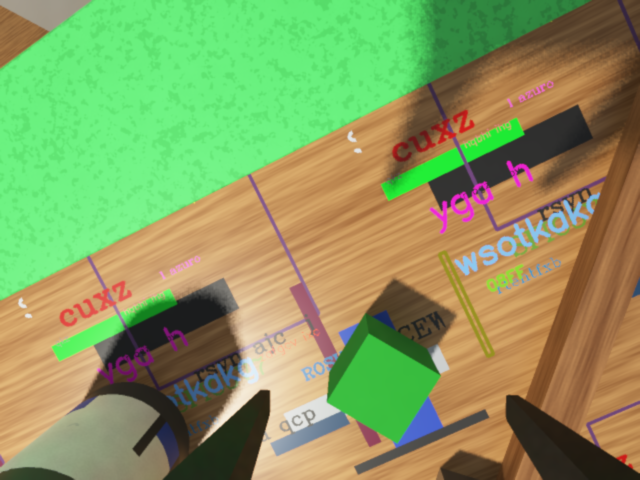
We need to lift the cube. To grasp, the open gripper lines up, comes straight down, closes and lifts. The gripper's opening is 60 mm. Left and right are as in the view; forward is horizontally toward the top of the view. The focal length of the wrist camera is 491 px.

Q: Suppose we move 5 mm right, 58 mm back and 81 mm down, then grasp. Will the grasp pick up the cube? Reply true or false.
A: false

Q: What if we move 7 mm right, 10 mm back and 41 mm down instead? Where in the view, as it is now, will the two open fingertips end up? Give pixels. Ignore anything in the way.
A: (308, 378) and (485, 381)

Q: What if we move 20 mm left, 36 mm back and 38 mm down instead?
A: (232, 451) and (406, 456)
